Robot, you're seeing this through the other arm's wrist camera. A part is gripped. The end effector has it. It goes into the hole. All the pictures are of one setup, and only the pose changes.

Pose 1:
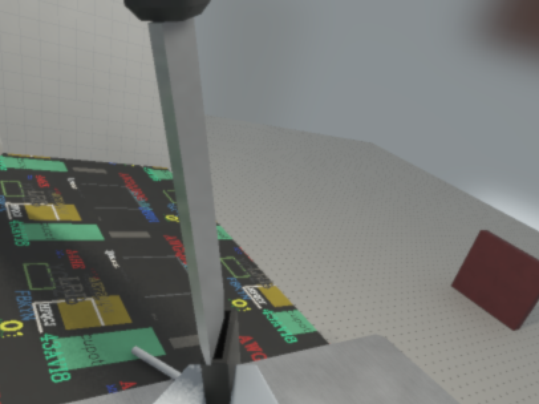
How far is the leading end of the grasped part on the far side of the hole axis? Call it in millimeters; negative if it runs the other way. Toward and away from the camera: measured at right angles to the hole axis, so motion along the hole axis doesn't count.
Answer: -4
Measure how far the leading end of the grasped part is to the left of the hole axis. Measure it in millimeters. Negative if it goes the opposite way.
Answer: 1
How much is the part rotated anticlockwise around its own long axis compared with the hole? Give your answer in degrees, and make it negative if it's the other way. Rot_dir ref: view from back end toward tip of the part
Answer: -4
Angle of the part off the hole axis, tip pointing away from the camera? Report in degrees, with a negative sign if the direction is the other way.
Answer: 3

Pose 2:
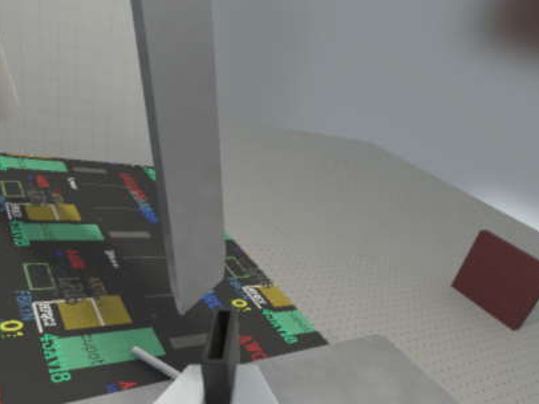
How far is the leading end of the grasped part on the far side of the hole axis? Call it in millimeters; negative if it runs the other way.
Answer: -3
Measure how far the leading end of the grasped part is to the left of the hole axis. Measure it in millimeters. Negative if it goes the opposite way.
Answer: 4
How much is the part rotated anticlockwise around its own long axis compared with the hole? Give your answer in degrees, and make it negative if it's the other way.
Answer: -23
